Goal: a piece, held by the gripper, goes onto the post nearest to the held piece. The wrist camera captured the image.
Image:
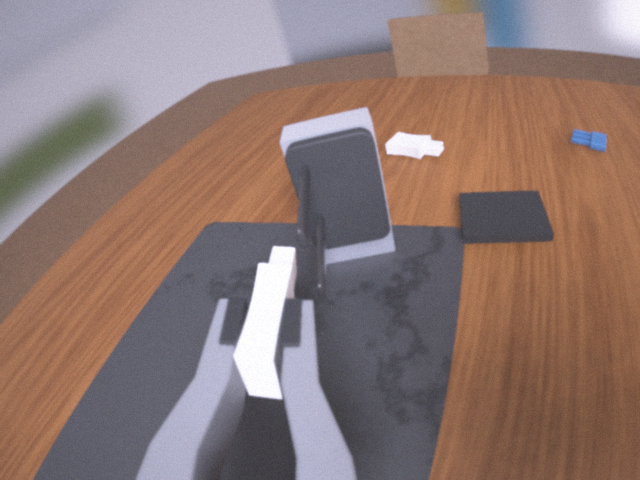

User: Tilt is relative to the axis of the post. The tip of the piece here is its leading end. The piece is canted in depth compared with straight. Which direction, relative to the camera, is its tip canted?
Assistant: Toward the camera
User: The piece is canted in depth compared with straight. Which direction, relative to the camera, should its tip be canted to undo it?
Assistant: Away from the camera
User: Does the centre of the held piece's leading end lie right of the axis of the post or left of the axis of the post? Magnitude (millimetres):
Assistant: left, 6.1 mm
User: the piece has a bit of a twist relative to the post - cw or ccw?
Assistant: cw
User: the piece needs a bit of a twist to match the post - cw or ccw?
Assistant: ccw
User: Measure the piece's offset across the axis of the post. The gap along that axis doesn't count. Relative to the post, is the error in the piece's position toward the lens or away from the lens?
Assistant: Away from the lens
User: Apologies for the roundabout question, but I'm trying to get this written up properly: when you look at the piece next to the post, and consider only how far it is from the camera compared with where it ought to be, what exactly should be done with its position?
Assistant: Move it closer to the camera
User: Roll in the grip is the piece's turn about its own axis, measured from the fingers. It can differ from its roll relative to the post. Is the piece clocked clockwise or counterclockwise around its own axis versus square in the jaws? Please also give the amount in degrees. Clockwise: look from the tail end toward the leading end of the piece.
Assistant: 0°
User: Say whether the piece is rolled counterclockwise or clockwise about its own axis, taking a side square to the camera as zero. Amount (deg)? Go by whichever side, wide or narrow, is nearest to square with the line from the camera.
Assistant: counterclockwise, 13°
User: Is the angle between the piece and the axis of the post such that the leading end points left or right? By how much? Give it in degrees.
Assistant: right, 5°
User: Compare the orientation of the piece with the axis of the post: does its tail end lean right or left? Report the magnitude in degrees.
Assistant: left, 5°
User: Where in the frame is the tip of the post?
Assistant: x=301, y=241
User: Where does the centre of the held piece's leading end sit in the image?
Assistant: x=285, y=259
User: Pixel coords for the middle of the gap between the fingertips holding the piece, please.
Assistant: x=268, y=321
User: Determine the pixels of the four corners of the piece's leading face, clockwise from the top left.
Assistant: x=273, y=246, x=295, y=247, x=296, y=273, x=276, y=271
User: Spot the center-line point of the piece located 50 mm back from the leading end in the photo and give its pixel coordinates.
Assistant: x=261, y=370
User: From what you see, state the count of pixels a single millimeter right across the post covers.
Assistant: 2.4
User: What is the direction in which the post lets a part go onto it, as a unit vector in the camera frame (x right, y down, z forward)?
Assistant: [0.00, -0.64, 0.77]
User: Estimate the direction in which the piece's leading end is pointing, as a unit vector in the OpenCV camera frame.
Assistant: [0.09, -0.68, 0.73]
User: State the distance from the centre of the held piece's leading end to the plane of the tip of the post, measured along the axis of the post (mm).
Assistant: 9.5 mm
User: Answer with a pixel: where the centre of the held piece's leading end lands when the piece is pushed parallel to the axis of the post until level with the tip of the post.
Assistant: x=286, y=244
